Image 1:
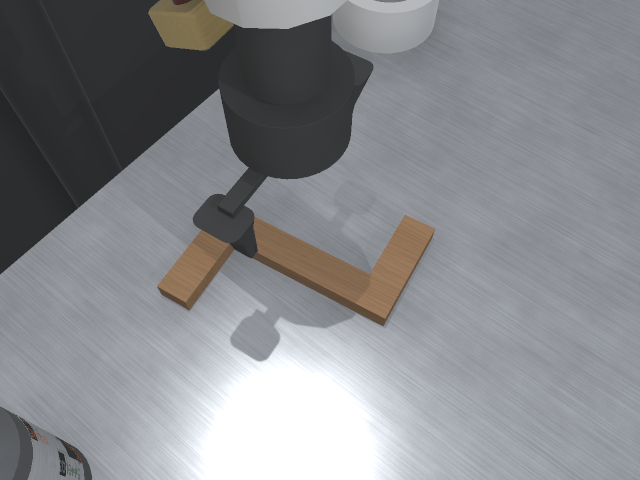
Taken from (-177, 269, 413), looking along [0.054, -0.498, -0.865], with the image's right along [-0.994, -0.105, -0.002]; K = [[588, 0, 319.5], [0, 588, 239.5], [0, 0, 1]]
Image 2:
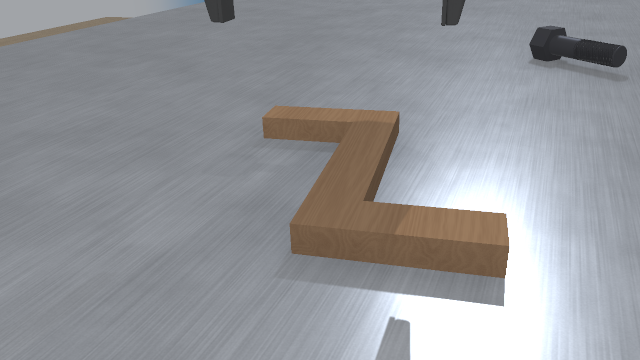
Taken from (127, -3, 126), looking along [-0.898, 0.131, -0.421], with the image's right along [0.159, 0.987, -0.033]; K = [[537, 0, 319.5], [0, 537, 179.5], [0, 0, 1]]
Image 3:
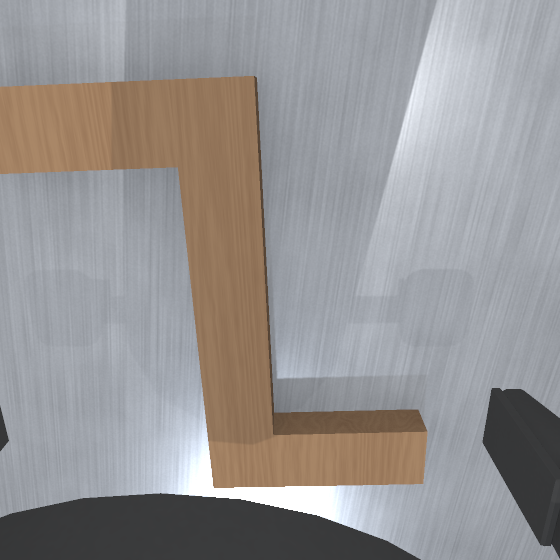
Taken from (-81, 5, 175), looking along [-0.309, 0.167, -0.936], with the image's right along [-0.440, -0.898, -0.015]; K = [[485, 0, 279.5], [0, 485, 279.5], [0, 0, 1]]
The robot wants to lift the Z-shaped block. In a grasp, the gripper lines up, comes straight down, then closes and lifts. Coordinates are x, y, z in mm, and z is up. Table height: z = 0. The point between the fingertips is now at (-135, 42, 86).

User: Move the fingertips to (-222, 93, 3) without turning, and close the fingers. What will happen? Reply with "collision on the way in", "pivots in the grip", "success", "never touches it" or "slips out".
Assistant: never touches it

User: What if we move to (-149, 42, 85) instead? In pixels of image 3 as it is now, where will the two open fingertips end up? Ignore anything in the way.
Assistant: (42, 454) and (502, 456)

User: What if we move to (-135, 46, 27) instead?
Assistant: (91, 310) and (405, 310)

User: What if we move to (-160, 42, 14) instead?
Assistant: (149, 344) and (432, 344)

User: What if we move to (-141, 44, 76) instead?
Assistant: (34, 406) and (468, 407)
